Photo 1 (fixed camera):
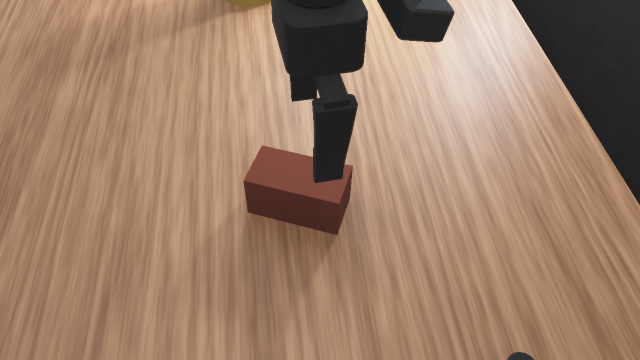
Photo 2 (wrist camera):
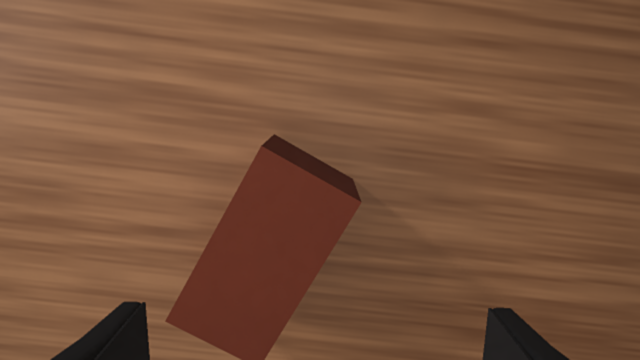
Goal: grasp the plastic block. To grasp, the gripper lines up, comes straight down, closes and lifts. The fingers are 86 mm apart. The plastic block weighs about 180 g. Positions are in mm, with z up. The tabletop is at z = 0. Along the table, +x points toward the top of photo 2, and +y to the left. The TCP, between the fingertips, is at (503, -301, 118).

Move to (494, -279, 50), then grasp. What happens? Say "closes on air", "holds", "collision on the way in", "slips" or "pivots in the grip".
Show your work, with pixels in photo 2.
Open fingertips: (165, 265) and (368, 268)
Their height above the table: 50 mm
Way in: clear.
Between the pads: nothing. They close 3 mm short of it.
Answer: closes on air
